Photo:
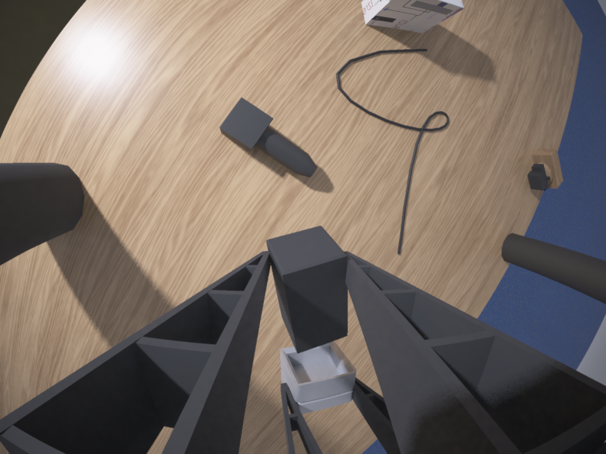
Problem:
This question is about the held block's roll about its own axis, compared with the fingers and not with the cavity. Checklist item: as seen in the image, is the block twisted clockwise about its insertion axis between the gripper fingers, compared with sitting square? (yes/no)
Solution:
No
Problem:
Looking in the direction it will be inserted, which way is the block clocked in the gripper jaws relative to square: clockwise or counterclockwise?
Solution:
Counterclockwise
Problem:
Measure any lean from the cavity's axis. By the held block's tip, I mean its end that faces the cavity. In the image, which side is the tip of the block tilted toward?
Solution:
Right
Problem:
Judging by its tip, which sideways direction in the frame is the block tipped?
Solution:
Right
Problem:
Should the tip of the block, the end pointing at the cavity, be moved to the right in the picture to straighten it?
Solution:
No
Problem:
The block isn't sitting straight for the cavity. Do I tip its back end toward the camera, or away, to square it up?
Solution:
Away
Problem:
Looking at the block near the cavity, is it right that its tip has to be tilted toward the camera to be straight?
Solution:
Yes
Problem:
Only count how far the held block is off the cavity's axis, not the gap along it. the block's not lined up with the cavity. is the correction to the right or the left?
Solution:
to the right
